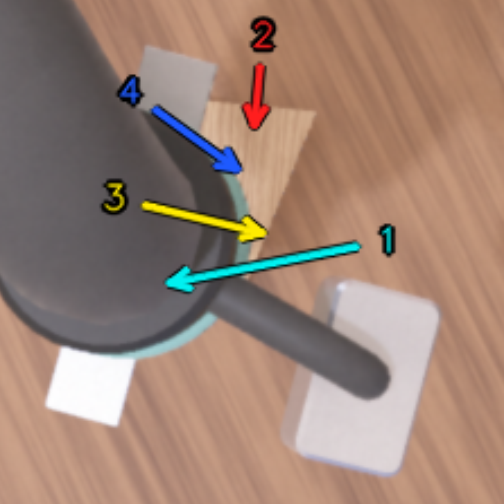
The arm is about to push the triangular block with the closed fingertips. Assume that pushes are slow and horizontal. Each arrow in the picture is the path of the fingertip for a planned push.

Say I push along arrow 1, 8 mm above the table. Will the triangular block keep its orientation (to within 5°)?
No.
